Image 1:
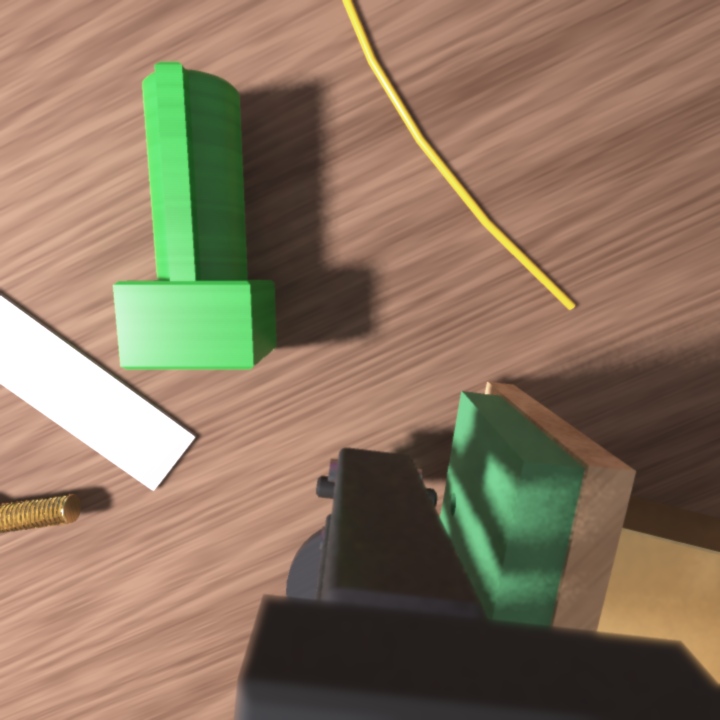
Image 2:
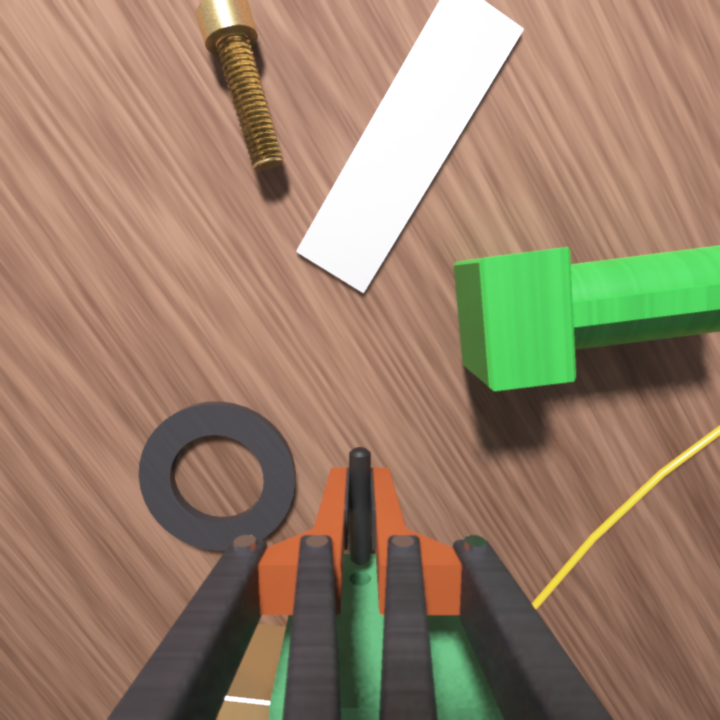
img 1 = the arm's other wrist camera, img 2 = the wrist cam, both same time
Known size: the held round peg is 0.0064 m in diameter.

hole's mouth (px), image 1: (453, 504)
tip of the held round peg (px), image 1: (435, 499)
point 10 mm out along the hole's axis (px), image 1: (419, 500)
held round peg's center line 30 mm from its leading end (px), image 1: (336, 488)
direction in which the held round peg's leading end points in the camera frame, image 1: [0.99, 0.12, 0.02]
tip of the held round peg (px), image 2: (359, 560)
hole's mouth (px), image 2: (360, 578)
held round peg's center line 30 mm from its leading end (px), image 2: (359, 468)
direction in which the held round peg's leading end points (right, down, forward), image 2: [0.00, 0.98, 0.18]
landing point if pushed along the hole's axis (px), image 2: (360, 575)
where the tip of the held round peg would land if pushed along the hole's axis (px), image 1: (452, 501)

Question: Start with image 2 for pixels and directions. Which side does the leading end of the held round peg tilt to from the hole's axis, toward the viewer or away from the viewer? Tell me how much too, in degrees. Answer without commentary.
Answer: 0°

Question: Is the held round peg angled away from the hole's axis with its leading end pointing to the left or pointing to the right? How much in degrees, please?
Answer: 0°

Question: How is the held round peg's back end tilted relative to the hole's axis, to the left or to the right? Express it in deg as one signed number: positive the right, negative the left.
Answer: 0

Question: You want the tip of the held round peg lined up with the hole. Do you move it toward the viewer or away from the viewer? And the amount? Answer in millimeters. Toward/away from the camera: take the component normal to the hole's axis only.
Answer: toward, 1.6 mm

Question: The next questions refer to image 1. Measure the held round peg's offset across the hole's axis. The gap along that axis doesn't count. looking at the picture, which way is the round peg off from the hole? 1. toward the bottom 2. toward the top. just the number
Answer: 2

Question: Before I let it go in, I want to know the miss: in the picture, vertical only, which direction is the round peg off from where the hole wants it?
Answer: Up
